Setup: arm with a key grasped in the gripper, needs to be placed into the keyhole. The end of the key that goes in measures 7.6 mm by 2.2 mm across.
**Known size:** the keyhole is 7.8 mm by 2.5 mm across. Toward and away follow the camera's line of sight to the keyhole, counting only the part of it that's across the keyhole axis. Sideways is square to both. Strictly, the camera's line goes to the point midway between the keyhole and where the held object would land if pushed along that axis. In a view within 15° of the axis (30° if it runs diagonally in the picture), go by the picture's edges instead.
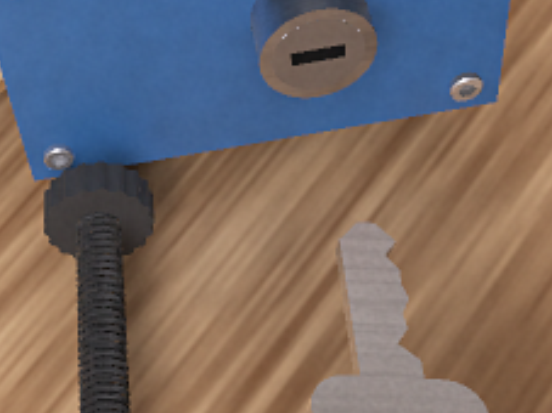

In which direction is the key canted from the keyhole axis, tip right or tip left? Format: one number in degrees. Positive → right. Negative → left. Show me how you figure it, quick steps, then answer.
Tip at (363, 228)
20 mm back along its center line: (385, 353)
If it were straight, that would be at (395, 352)
The difference has a component of 10.3 px left
At about 8.65 px/mm, that's 10.3 / 8.65 = 1.2 mm
Its back end leans asin(1.2 / 20) = 3° that way, so its tip points right
=> 3
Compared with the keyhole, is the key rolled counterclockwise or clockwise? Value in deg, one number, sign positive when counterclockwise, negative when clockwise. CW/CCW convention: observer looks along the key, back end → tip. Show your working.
Across its tip, its midline runs from (354, 227) to (372, 228)
Matched to the keyhole, that would run from (354, 229) to (372, 227)
So it's rolled about 14° clockwise
=> -14
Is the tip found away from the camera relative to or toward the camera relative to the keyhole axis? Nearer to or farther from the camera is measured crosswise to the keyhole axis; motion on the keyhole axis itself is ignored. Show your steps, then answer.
Tip at (363, 228), keyhole at (318, 55)
Gap along the axis ≈ 35.1 mm
Pushed straight in, it lands at (318, 49)
Its miss has a component of 4.9 px toward the camera
Scale that way ≈ 4.94 px/mm
Offset = 4.9 / 4.94 = 1.0 mm
=> Toward
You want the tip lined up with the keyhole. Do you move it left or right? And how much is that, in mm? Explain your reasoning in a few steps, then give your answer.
Tip at (363, 228), keyhole at (318, 55)
Gap along the axis ≈ 35.1 mm
Pushed straight in, it lands at (318, 49)
Its miss has a component of 1.5 px right
Scale that way ≈ 7.08 px/mm
Offset = 1.5 / 7.08 = 0.2 mm
=> 0.2 mm left
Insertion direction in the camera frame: [0.00, -0.80, 0.60]
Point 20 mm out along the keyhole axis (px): (342, 151)
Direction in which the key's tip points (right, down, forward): [0.06, -0.81, 0.59]
